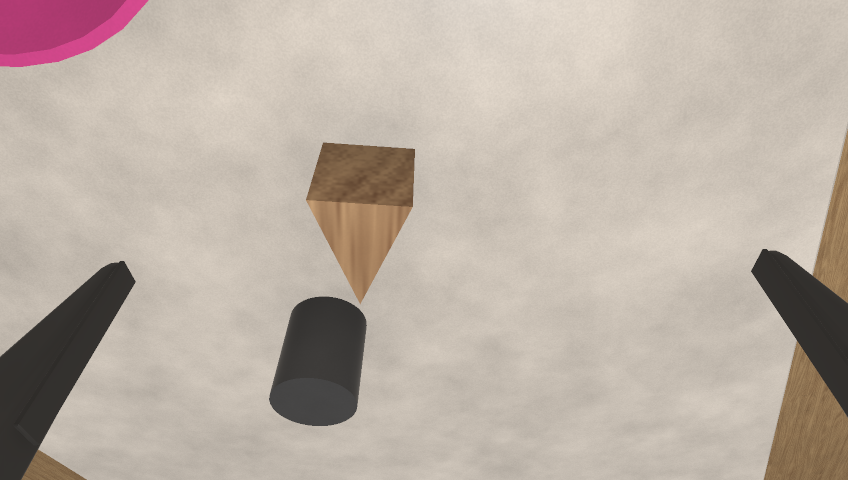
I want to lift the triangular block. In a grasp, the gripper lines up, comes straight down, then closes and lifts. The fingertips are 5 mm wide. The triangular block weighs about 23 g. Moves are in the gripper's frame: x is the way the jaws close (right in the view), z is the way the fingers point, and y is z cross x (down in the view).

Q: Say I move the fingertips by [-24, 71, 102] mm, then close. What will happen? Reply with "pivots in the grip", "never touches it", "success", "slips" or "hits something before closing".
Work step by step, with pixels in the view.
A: Open fingertips: [252, 220] and [501, 215]
Their height above the table: 24 mm
Way in: clear.
The fingers overlap it by 15 mm from their tips.
Width at the pads: 25 mm
Once gripped, the pads press on it about 20° from head-on.
Weight: about 23 g
Center of mass: [364, 209], 1 mm horizontally from the middle of where it's gripped
The pads can hold that.
Answer: success

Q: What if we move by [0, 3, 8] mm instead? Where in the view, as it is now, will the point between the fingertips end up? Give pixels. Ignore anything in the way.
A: [437, 244]

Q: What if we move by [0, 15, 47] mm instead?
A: [436, 175]

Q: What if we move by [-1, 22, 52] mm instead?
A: [432, 188]

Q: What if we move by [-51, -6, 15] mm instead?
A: [145, 185]

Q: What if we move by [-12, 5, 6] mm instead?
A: [372, 262]

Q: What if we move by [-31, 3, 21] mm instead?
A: [275, 204]
